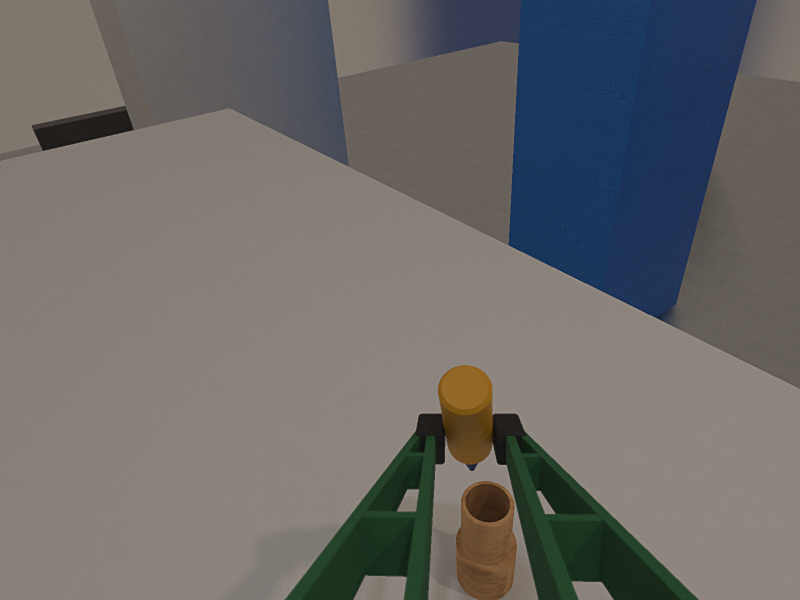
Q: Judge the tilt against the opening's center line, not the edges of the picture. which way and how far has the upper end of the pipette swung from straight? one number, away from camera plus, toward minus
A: -21°

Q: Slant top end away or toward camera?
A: away

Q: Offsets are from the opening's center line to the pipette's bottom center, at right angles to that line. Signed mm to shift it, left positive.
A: -5.4 mm

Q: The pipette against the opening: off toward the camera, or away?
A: toward the camera
